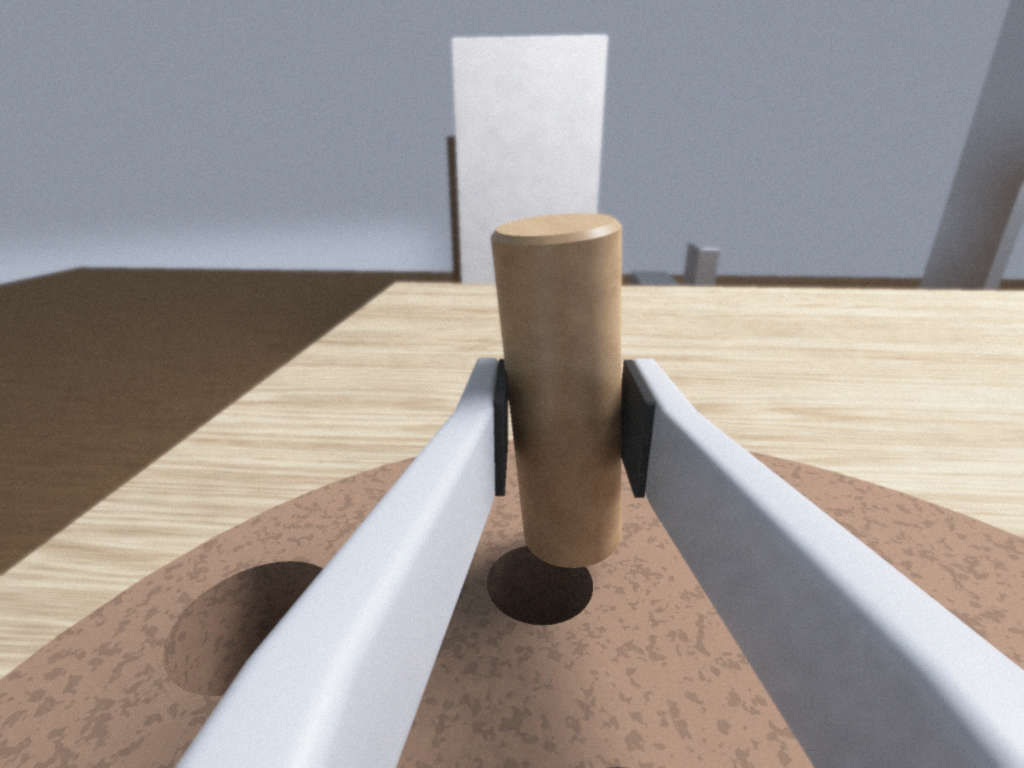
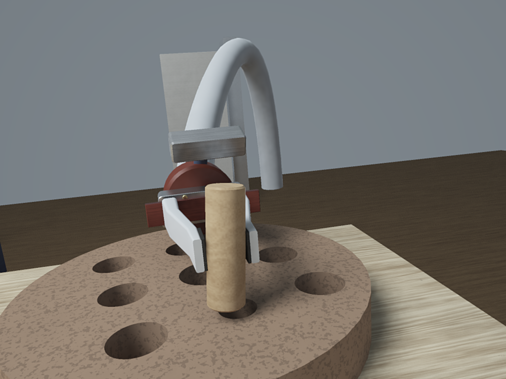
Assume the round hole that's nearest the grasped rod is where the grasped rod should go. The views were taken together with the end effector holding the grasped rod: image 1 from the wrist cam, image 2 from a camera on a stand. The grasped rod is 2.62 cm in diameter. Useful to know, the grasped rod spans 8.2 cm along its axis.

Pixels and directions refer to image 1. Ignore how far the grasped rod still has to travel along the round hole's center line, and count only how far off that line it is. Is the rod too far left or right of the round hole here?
right
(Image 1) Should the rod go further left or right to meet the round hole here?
left
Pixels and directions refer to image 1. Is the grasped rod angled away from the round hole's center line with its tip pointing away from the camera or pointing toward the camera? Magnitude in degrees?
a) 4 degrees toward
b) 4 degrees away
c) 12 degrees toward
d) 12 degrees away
b
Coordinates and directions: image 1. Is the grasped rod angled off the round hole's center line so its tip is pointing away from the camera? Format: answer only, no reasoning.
yes
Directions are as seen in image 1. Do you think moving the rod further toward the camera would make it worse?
No
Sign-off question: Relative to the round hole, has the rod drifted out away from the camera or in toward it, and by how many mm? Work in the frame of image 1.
Out away from the camera, 8.9 mm
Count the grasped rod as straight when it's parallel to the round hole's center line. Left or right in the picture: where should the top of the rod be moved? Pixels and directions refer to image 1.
Right
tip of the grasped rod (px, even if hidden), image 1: (572, 534)
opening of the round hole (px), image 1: (539, 581)
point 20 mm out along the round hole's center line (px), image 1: (541, 519)
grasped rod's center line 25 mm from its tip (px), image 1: (567, 458)
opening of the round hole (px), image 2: (237, 308)
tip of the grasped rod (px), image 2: (226, 304)
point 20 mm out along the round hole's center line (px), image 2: (235, 282)
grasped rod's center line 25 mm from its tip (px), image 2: (226, 269)
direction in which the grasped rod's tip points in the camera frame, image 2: [0.00, 0.99, 0.14]
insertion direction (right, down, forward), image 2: [0.07, 0.97, 0.22]
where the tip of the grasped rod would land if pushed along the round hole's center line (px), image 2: (227, 316)
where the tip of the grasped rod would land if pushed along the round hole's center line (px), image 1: (570, 559)
